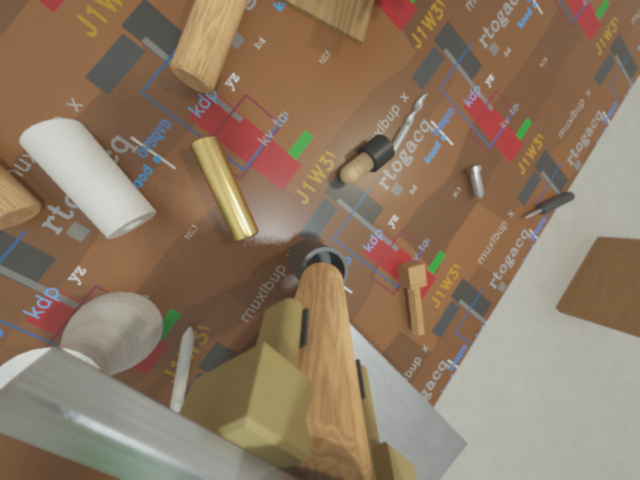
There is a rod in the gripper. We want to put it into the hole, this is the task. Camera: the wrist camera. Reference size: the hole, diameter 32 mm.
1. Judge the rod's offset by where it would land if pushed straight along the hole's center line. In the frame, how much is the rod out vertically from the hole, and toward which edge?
5.4 mm, toward the bottom edge
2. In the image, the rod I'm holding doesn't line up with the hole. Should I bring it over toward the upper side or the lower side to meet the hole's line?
upper
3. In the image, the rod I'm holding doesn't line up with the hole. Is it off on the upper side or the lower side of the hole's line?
lower
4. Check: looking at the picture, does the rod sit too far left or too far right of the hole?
Too far left
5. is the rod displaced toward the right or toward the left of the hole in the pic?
toward the left
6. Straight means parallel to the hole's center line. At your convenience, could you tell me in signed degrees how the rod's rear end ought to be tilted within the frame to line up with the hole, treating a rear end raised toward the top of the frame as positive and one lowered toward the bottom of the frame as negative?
+5.0°
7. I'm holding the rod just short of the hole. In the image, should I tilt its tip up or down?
Down
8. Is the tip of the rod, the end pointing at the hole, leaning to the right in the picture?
Yes
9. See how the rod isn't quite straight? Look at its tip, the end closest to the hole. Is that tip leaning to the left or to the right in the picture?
Right
